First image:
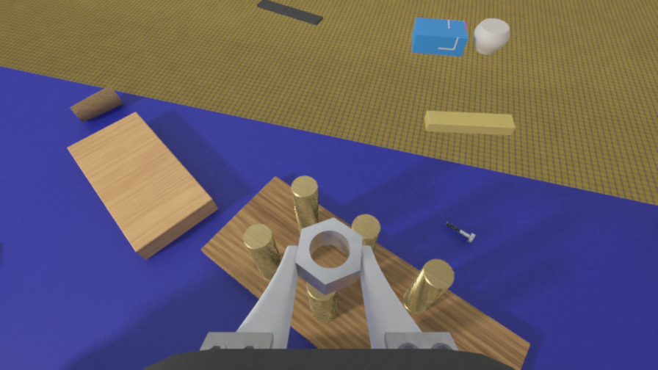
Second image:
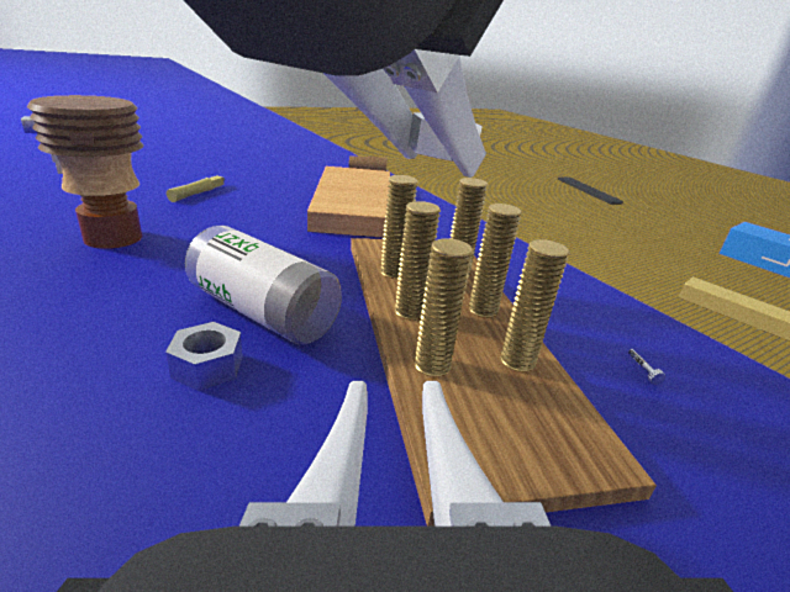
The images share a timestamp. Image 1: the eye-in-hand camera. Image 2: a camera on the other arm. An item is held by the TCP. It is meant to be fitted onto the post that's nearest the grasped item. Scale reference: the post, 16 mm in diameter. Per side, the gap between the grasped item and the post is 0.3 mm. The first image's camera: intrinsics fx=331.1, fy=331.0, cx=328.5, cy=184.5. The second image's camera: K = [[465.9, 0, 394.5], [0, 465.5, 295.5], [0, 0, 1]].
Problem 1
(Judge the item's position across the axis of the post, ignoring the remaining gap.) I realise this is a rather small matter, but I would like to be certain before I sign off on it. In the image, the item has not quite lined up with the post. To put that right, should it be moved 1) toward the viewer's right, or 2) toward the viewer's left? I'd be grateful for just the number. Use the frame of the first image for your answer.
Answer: 2

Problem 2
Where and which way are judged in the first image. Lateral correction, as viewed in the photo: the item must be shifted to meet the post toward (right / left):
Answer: Left

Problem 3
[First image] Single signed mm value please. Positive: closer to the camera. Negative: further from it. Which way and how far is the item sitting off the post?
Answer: -2.4

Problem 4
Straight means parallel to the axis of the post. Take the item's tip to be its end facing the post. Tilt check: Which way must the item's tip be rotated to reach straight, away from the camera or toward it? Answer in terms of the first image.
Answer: The tip must be rotated 3° away from the camera.

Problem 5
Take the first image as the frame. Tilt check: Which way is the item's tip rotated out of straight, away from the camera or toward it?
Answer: The tip is rotated 3° toward the camera.
